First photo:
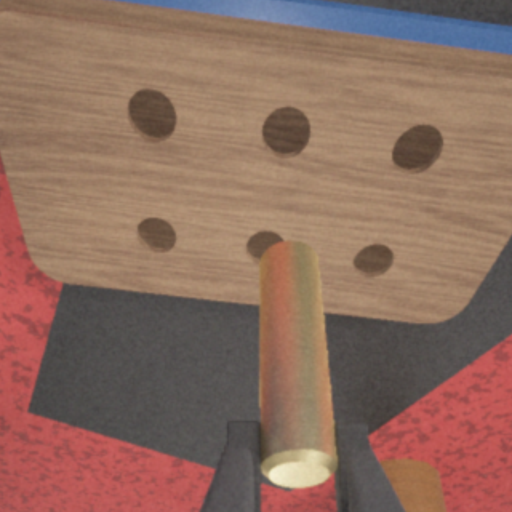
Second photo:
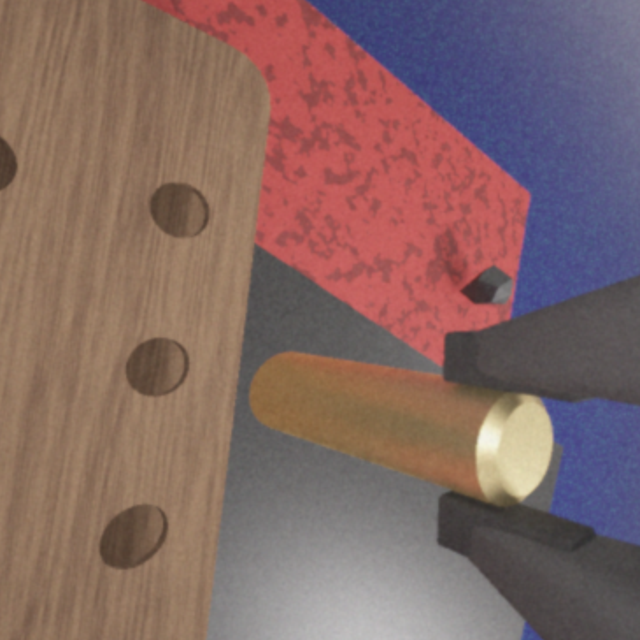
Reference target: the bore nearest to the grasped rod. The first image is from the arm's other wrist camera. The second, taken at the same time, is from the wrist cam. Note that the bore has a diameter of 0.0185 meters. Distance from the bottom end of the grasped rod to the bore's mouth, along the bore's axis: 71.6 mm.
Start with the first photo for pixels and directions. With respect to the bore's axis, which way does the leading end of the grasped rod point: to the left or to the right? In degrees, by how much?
2 deg left
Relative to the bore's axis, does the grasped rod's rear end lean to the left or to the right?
Right
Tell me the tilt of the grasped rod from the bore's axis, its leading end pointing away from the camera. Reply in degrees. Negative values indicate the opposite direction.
-4
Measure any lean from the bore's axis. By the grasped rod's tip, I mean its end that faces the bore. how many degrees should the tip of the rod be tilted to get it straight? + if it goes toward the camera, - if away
-4°
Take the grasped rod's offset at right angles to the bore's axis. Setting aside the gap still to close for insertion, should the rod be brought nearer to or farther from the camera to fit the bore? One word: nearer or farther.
nearer
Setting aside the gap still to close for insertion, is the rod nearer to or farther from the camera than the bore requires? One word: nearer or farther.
farther
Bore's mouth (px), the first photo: [286, 133]
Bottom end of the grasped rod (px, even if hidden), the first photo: [288, 260]
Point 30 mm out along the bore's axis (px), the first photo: [286, 176]
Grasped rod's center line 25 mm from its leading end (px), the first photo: [291, 323]
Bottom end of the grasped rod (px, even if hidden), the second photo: [283, 389]
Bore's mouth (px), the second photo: [159, 366]
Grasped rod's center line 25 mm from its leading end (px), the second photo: [345, 404]
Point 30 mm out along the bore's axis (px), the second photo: [206, 372]
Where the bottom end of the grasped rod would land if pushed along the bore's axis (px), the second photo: [149, 370]
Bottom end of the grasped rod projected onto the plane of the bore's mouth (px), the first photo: [287, 141]
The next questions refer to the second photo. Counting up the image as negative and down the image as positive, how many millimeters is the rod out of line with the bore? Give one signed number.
+1.5 mm
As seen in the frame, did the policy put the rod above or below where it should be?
Below
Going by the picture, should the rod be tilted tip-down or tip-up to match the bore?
tip-down
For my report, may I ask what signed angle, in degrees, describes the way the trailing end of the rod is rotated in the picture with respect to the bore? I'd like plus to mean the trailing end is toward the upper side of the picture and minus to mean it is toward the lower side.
-3°
